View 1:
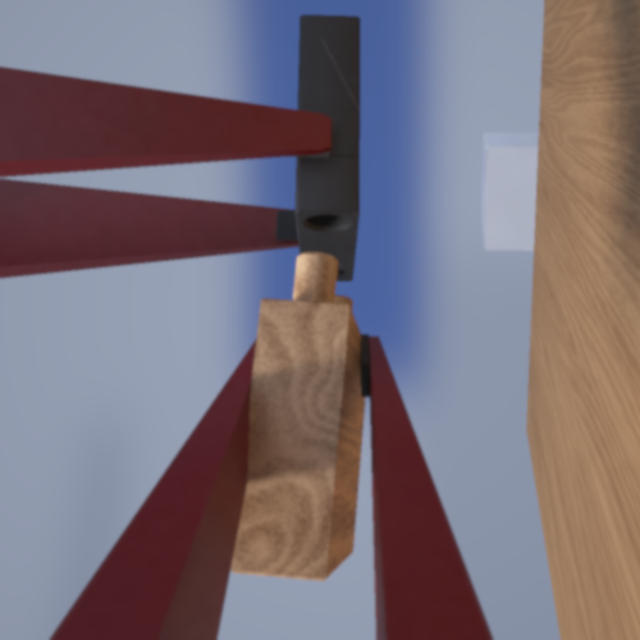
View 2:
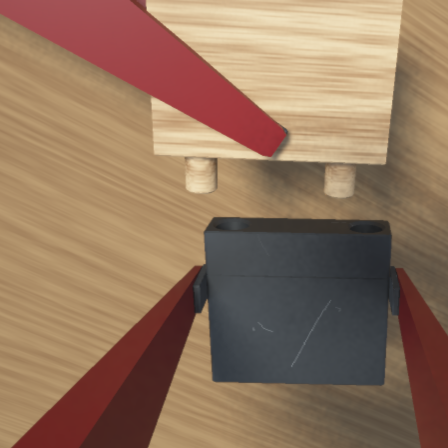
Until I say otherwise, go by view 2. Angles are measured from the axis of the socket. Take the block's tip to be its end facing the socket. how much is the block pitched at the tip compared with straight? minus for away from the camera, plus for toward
-5°

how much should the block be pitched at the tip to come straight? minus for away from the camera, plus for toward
+5°

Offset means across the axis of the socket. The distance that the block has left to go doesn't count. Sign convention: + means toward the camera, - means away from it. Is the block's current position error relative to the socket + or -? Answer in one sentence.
The error is -.

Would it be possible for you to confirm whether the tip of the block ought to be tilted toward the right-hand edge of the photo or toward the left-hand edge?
It ought to be tilted toward the right-hand edge.

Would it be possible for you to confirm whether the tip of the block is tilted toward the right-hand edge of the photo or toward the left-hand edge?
It is tilted toward the left-hand edge.

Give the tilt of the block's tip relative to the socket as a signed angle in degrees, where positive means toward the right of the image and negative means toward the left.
-3°

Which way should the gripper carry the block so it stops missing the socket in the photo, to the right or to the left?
It should carry it to the right.

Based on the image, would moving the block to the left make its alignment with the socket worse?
Yes

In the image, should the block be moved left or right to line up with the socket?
Right

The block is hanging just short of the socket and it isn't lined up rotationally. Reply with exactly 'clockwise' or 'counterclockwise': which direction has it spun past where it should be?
counterclockwise

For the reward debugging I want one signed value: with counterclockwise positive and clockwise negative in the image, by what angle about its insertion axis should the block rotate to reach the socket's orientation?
-6°

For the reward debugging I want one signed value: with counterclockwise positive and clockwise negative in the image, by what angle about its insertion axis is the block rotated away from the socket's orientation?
6°

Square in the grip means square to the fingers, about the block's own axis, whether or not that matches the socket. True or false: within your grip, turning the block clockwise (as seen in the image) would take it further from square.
False
